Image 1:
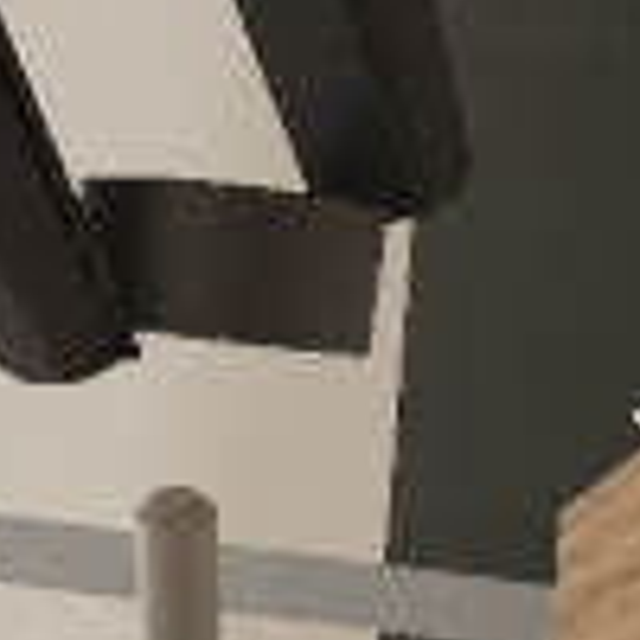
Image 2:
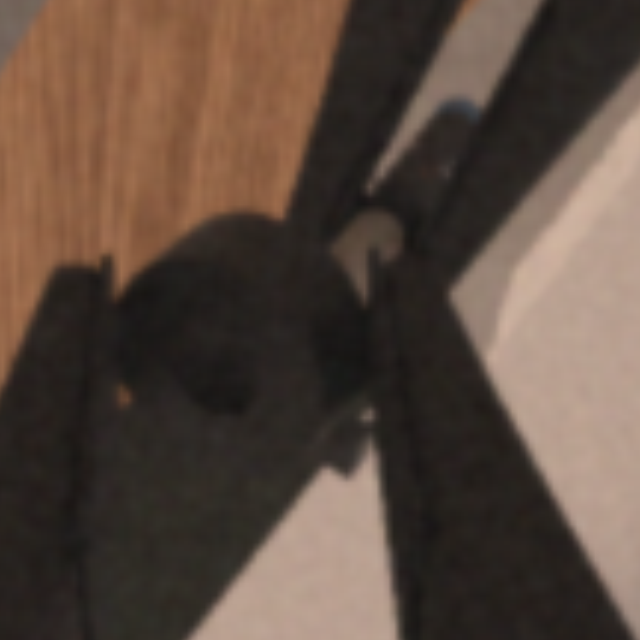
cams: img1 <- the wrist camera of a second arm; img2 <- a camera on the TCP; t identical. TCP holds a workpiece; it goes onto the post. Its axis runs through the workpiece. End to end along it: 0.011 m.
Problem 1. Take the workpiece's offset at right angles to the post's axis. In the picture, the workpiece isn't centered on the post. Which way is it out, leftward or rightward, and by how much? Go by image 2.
Leftward, 3 mm

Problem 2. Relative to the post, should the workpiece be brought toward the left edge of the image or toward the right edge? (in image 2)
It should be brought toward the right edge.

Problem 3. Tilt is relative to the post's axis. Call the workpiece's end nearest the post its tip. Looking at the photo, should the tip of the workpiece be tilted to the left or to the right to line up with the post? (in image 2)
To the left.

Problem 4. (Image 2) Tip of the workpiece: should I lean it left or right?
Left.

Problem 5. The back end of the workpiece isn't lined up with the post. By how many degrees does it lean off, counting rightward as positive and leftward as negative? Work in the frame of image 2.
-16.4°

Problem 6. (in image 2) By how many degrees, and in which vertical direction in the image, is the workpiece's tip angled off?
13.2° up

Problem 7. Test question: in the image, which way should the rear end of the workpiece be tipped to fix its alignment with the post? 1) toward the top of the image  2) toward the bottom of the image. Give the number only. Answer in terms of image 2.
1

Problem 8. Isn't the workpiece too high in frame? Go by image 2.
Yes

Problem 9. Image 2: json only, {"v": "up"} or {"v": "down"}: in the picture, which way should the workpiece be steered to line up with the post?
{"v": "down"}

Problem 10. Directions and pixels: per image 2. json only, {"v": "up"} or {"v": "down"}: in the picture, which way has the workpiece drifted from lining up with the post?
{"v": "up"}
